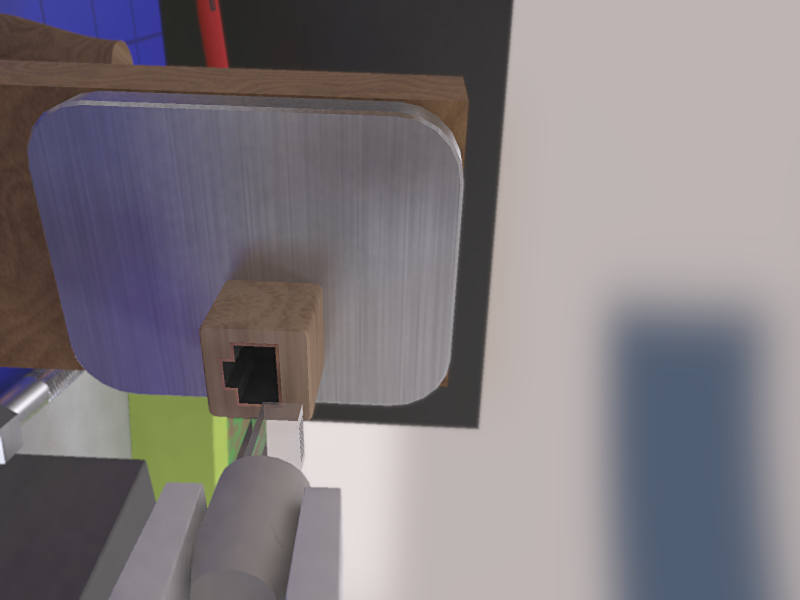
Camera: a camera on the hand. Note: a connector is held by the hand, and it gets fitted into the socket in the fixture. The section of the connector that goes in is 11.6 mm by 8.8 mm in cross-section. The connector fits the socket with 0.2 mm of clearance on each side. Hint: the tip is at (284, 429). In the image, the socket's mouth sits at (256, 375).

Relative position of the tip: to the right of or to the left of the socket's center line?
right

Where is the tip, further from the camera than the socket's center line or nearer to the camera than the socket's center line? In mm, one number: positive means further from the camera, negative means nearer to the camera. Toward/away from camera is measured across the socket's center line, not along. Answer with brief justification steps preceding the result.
Tip at (284, 429), socket at (256, 375)
Gap along the axis ≈ 5.0 mm
Pushed straight in, it lands at (289, 411)
Its miss has a component of 24.4 px further from the camera
Scale that way ≈ 4.58 px/mm
Offset = 24.4 / 4.58 = 5.3 mm
Answer: 5.3

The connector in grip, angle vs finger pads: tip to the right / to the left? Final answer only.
right
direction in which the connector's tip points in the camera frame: [0.04, -0.48, 0.88]
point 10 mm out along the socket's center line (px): (243, 411)
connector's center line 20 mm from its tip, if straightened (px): (260, 516)
